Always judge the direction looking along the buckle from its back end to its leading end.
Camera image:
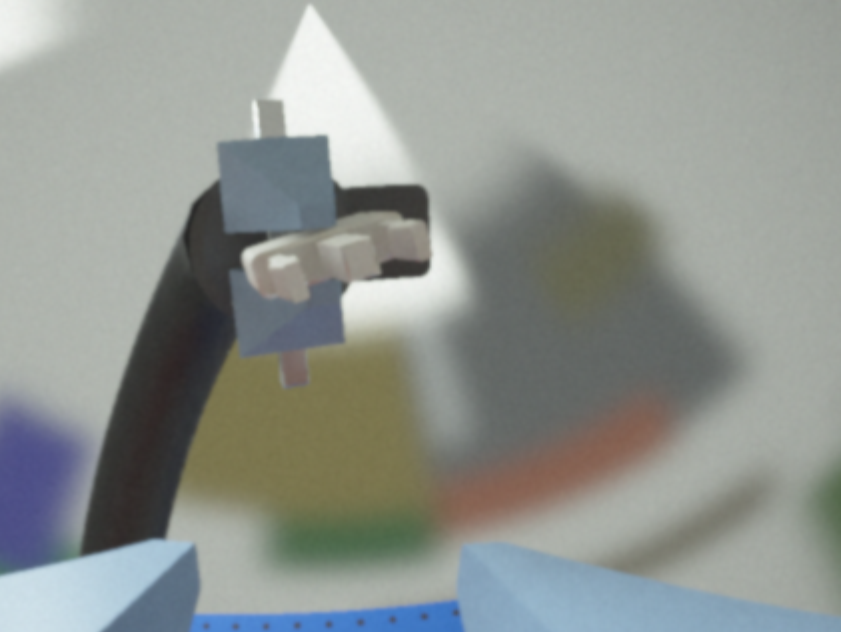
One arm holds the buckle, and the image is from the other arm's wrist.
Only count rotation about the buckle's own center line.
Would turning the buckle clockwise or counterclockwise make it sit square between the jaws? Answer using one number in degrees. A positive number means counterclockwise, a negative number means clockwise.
12
